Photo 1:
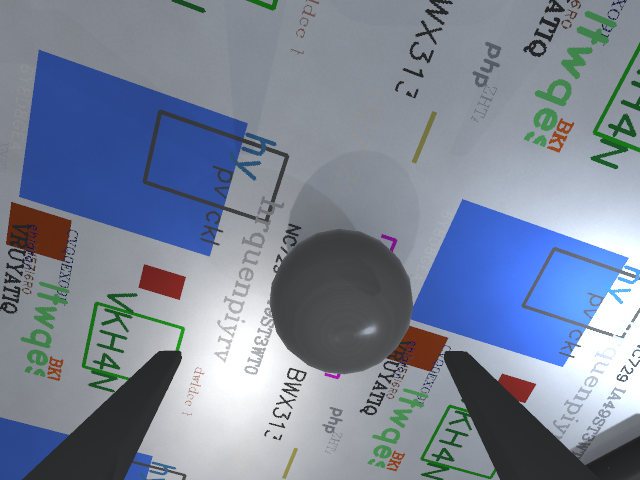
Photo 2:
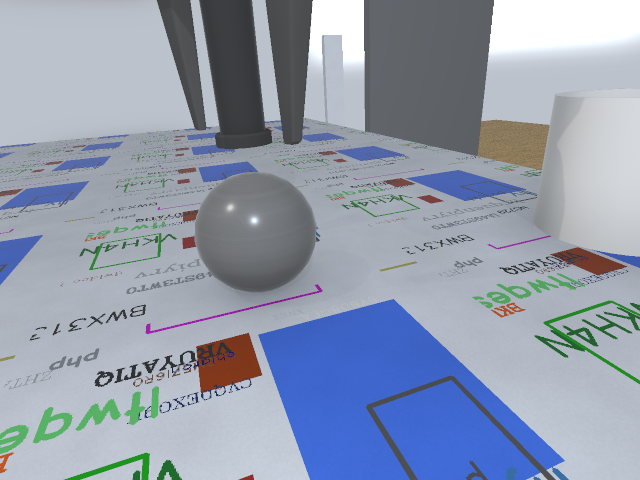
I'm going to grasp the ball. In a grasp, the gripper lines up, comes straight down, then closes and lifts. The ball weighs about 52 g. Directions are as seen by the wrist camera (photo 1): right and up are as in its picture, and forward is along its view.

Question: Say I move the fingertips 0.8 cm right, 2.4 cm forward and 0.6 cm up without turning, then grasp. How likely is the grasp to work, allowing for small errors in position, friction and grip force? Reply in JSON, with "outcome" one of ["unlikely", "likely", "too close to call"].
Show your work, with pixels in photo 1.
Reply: Open fingertips: (226, 320) and (445, 320)
Their height above the table: 4.5 cm
Way in: clear.
The fingers overlap it by 1.0 cm from their tips.
They meet a corner or a slope.
That's too steep for friction to hold.
Answer: {"outcome": "unlikely"}

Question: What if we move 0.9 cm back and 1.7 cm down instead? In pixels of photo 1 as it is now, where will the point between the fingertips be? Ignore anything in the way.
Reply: (312, 427)

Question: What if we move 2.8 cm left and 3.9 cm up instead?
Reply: (219, 224)

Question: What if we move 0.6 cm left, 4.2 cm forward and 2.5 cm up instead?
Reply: (300, 262)
